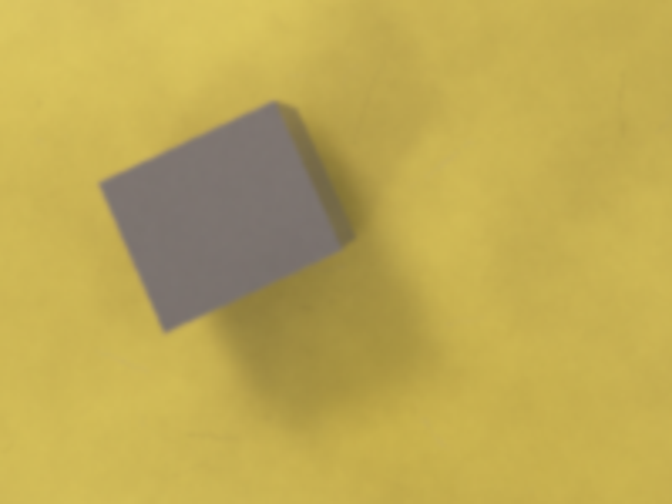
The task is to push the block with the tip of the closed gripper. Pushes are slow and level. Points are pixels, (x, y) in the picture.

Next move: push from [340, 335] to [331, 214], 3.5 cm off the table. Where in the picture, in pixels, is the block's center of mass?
[236, 211]

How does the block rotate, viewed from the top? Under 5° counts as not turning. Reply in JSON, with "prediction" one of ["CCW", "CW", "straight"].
{"prediction": "CCW"}
